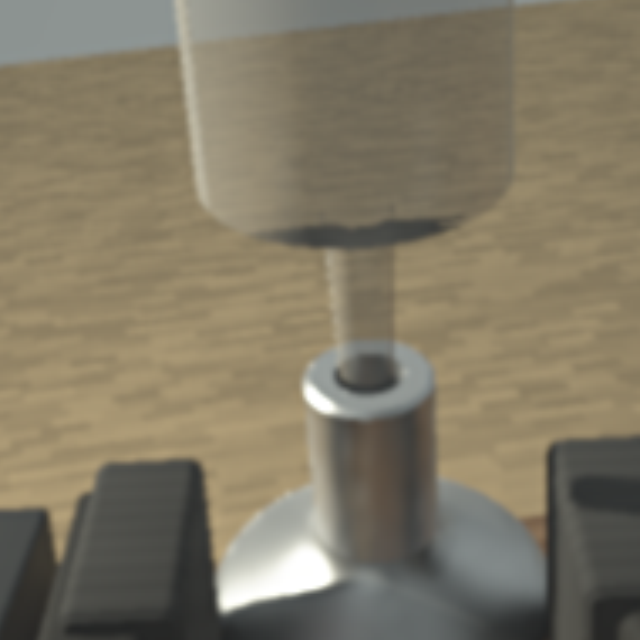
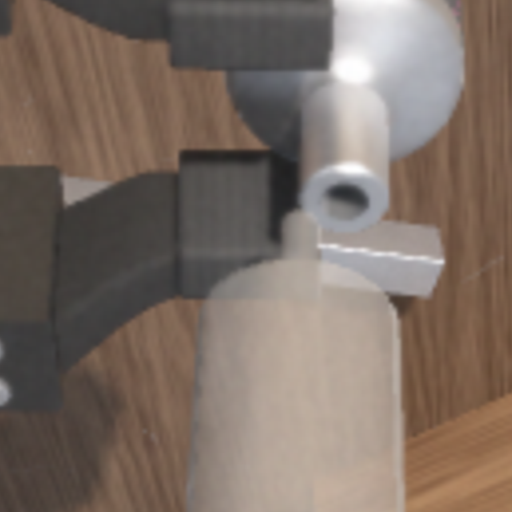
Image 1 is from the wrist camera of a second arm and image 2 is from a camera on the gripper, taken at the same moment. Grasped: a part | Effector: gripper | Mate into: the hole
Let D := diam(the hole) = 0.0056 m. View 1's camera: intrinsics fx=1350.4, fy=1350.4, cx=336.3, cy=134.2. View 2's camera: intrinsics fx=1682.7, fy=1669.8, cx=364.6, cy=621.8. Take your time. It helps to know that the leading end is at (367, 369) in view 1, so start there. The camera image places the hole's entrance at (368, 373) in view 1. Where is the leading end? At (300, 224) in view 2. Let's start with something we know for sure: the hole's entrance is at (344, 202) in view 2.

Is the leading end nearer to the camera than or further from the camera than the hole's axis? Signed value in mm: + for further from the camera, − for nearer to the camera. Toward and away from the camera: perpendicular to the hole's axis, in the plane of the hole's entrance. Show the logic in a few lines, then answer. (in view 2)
View 2: leading end at (300, 224), hole at (344, 202)
View 1: leading end at (367, 369), hole at (368, 373)
Let g be the gap along the axis, d the offset away from view 2's camera, and s the offset to the right in view 2
s ≈ -5.0 mm
In view 2 it looks 2.4 mm out along the axis: 0.68 g + 0.73 d + 0.01 s = 2.4
In view 1 it looks -0.1 mm across the axis (right is positive): 1.0 d - 0.03 s = -0.1
Solving: g = 3.9 mm, d = -0.2 mm
Answer: -0.2
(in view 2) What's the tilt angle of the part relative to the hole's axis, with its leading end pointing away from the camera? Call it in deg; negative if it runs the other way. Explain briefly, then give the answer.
If it were straight, the part would be seen about 43° from end-on
It's seen about 43° from end-on
Its tail end leans 43 - 43 = 0°
Answer: 0
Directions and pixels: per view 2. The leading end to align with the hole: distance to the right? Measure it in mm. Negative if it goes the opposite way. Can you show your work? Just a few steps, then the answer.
Leading end at (300, 224), hole at (344, 202)
Gap along the axis ≈ 3.9 mm
Pushed straight in, it lands at (300, 199)
Its miss has a component of 43.9 px to the left
Scale that way ≈ 8.83 px/mm
Offset = 43.9 / 8.83 = 5.0 mm
Answer: 5.0
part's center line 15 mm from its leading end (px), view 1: (356, 187)
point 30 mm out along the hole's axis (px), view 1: (347, 10)
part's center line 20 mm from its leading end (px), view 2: (298, 357)
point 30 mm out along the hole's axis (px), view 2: (345, 403)
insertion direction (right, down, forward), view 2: [-0.01, -0.84, 0.55]
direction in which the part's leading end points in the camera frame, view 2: [-0.01, -0.84, 0.55]
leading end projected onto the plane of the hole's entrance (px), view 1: (369, 413)
